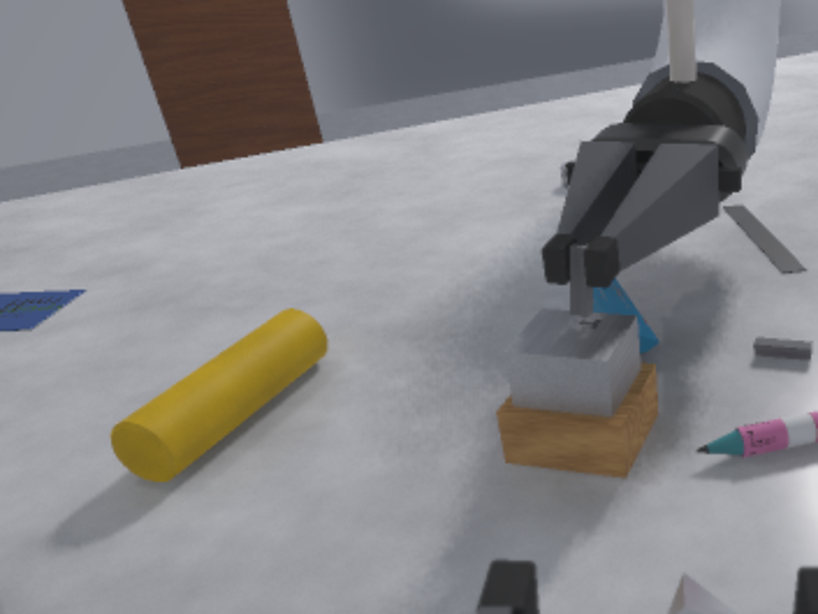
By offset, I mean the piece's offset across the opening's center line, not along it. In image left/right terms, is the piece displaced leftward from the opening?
Yes

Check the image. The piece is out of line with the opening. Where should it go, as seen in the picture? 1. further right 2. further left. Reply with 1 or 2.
1

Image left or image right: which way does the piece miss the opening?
Image left

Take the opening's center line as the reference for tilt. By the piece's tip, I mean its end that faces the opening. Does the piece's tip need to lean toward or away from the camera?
It needs to lean away from the camera.

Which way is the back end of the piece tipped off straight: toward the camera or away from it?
The back end is tipped away from the camera.

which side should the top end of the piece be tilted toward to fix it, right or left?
left

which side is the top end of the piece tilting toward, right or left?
right

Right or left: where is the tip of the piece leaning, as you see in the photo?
left
